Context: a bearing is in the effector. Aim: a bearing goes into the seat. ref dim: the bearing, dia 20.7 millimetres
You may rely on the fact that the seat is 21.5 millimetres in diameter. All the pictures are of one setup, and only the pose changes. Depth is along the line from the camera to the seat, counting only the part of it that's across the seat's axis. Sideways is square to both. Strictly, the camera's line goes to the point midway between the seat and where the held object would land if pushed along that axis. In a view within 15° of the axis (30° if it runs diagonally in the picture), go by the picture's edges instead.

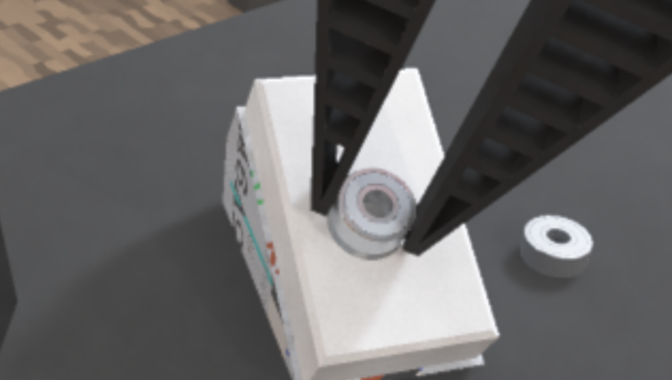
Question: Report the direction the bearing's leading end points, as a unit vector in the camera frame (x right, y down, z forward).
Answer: [-0.27, 0.50, 0.82]

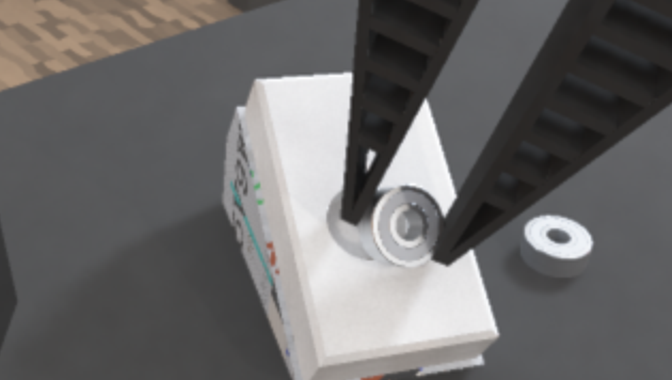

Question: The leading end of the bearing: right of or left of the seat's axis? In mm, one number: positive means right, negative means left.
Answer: 6

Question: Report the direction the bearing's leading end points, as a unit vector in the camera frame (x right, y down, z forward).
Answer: [-0.46, 0.10, 0.88]

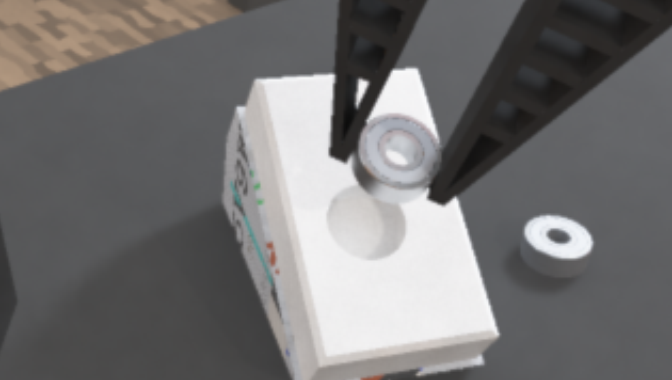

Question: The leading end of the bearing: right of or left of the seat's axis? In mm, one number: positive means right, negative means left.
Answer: -2

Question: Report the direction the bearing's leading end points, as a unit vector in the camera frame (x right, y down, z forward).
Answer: [-0.27, 0.51, 0.82]

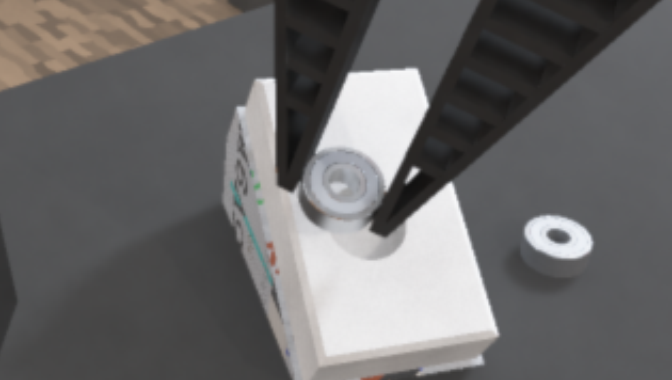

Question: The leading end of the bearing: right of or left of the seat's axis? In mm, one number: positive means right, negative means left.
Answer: -9

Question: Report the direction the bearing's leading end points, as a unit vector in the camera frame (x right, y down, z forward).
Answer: [-0.22, 0.53, 0.82]

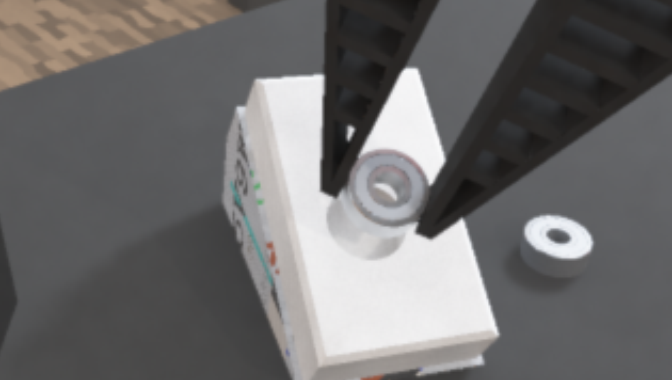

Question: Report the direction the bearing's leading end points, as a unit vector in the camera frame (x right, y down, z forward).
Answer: [-0.24, 0.45, 0.86]

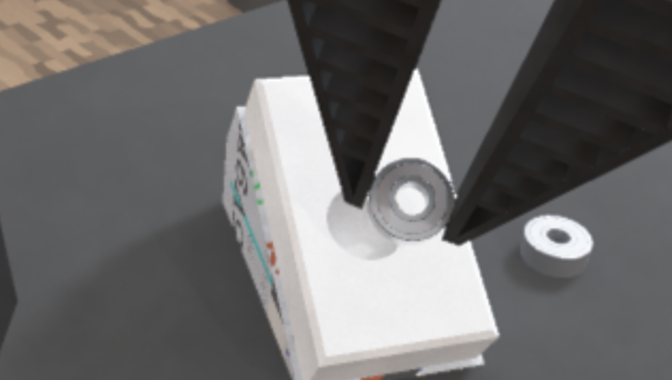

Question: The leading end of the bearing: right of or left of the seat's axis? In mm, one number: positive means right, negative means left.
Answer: 7

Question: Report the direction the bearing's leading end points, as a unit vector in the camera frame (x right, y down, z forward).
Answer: [-0.07, 0.26, 0.96]

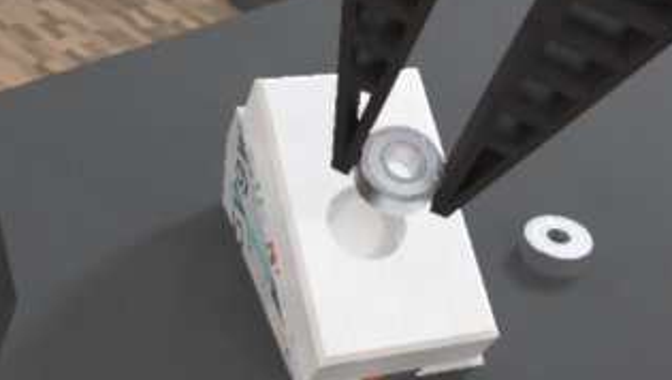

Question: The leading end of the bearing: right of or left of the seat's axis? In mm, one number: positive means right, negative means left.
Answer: 0

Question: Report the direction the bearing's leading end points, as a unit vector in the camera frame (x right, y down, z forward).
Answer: [-0.27, 0.51, 0.82]

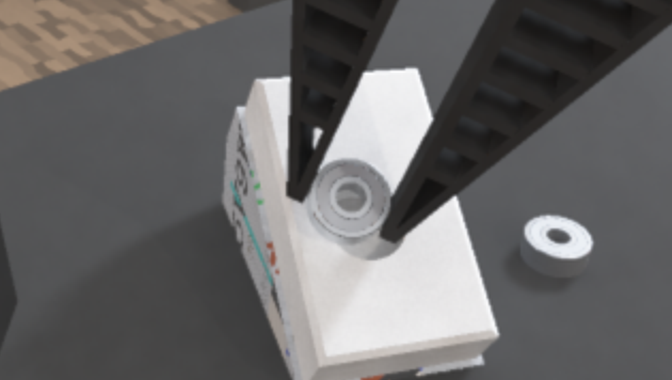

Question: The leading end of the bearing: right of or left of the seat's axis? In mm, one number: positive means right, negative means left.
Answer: -7

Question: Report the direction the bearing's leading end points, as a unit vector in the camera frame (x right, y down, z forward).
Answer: [-0.17, 0.33, 0.93]
